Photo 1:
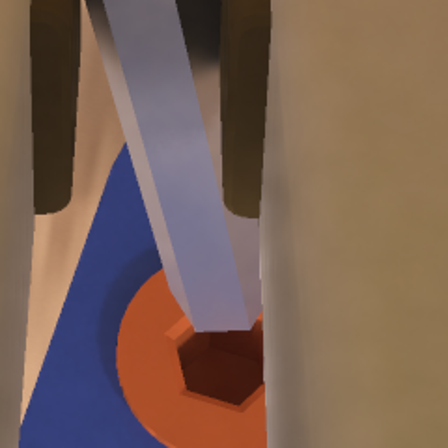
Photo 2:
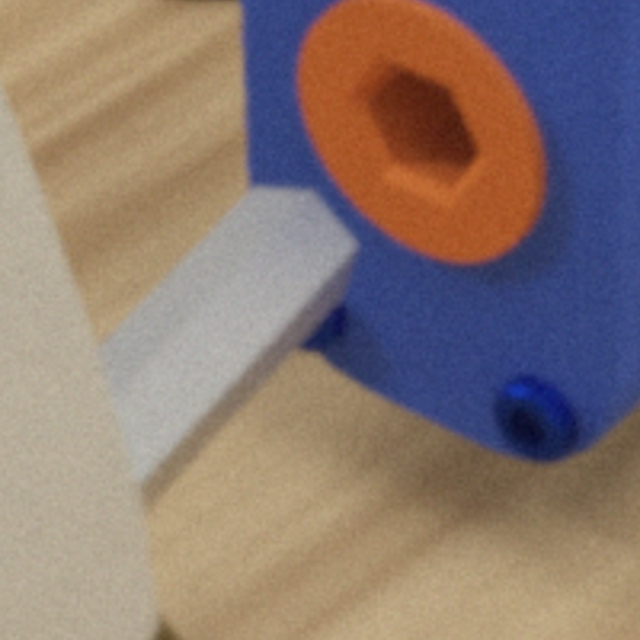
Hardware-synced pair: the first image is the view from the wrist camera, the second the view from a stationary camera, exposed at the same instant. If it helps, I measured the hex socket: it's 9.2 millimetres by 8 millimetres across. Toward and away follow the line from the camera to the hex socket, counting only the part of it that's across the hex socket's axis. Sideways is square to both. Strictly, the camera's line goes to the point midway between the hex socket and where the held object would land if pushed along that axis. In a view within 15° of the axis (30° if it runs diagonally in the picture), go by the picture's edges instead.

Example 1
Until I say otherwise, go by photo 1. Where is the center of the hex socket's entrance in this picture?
(225, 351)
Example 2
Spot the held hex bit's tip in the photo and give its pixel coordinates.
(223, 290)
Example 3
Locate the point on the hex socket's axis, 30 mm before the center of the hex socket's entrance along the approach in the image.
(242, 199)
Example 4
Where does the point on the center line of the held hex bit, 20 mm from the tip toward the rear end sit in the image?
(195, 172)
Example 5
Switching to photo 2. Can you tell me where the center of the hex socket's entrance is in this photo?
(414, 132)
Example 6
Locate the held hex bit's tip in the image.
(303, 236)
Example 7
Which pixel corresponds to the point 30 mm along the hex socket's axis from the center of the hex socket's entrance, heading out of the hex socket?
(101, 380)
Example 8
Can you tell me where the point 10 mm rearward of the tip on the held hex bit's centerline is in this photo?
(218, 327)
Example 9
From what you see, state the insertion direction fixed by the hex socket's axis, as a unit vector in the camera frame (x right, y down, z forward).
[0.58, -0.48, 0.66]
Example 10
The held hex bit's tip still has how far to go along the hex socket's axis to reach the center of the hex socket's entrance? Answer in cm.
1.22 cm
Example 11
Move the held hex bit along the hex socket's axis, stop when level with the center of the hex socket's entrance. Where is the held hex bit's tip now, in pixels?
(424, 140)
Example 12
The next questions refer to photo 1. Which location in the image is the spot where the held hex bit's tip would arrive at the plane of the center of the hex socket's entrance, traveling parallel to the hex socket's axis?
(218, 346)
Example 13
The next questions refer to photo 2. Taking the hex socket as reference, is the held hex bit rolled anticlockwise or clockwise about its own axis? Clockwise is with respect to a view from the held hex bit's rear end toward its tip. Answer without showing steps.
anticlockwise
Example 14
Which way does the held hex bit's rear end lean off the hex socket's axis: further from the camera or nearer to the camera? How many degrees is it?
6 degrees nearer
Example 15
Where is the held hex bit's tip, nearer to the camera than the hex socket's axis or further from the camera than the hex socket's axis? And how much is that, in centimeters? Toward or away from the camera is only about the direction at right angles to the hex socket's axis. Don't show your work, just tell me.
0.03 cm nearer
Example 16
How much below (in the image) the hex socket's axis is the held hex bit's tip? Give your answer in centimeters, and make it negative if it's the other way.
0.08
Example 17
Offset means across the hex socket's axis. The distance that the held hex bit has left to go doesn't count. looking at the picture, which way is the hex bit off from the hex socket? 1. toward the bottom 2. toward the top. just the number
1
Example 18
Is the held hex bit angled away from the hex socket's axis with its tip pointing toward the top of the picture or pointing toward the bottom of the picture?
up
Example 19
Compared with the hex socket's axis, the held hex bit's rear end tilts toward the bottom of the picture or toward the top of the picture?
down
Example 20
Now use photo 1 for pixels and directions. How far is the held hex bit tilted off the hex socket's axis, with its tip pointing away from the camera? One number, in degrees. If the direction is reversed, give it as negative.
-1
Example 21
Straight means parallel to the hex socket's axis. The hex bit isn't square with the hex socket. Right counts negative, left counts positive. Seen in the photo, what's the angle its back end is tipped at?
8°
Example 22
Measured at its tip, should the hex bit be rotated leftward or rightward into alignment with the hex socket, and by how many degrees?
Leftward, 8°
